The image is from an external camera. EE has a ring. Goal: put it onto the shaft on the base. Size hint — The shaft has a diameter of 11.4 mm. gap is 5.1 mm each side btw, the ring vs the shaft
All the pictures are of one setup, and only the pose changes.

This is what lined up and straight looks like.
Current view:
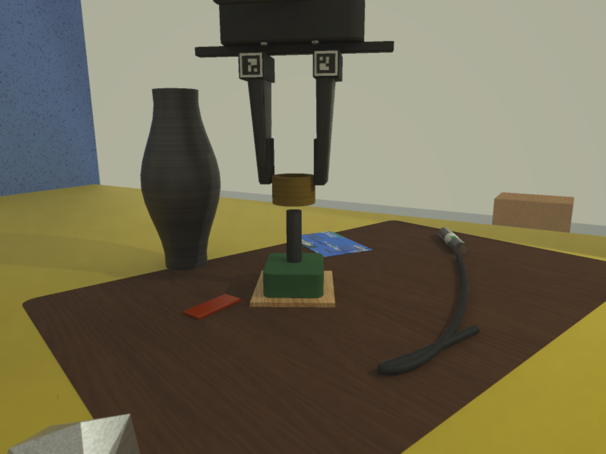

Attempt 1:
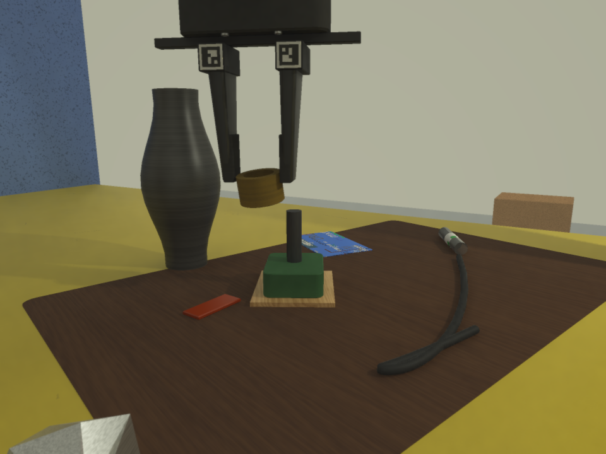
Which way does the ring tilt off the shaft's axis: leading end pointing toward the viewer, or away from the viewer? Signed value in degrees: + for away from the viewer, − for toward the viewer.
6
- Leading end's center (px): (262, 201)

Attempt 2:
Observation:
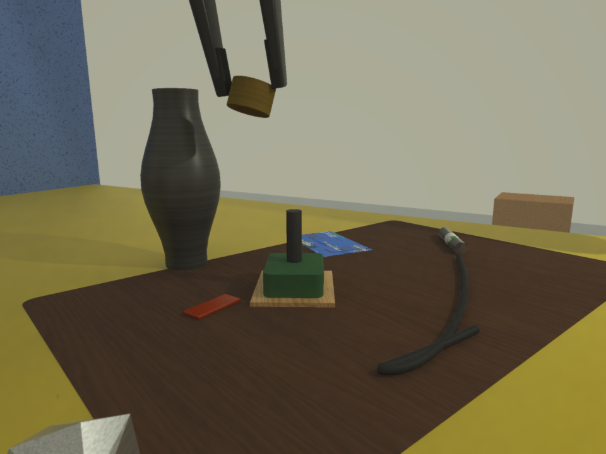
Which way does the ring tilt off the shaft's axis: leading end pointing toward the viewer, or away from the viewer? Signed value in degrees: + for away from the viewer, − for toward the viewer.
-9
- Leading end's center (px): (248, 111)

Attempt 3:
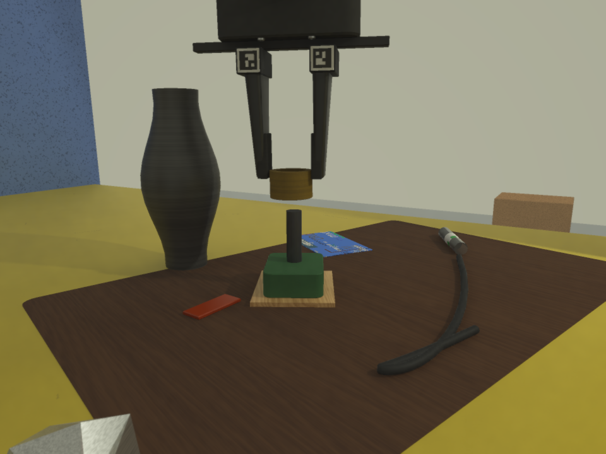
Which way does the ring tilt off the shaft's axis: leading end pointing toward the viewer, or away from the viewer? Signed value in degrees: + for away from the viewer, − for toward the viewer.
0
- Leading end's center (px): (291, 197)

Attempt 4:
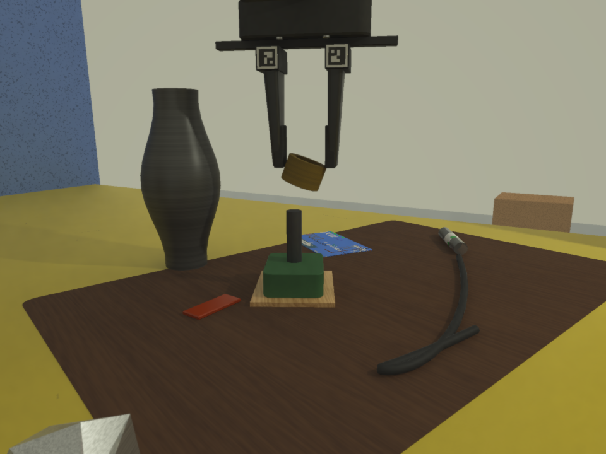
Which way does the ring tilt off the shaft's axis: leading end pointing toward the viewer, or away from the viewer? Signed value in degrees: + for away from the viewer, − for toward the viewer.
3
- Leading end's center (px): (299, 183)
